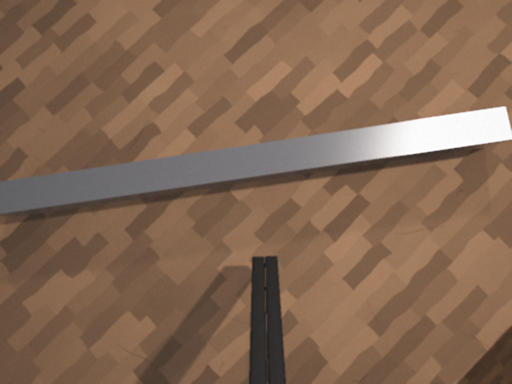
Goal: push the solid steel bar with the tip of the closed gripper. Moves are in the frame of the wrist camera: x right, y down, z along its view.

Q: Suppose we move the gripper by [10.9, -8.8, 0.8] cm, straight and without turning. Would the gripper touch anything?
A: Yes.

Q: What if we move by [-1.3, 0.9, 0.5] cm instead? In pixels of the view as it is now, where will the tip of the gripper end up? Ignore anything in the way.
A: [238, 278]

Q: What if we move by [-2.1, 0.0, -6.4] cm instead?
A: [197, 312]
